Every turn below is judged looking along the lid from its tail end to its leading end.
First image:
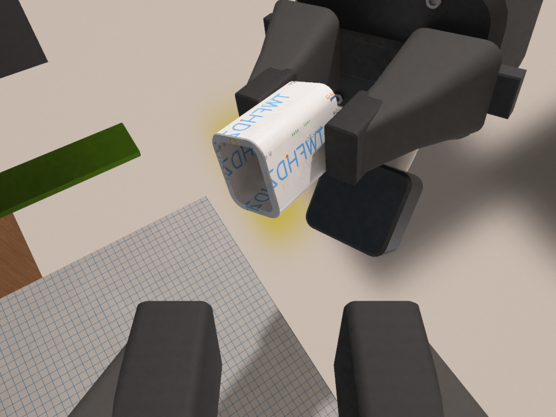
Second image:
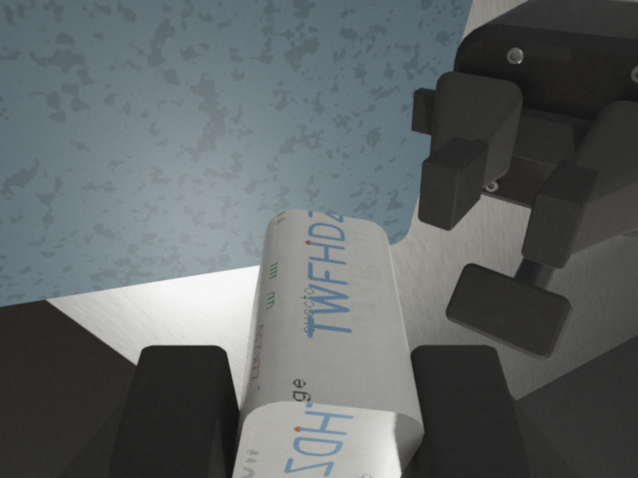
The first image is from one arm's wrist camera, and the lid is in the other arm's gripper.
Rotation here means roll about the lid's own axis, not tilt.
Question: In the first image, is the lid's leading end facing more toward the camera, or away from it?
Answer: Toward

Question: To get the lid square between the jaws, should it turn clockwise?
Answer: No
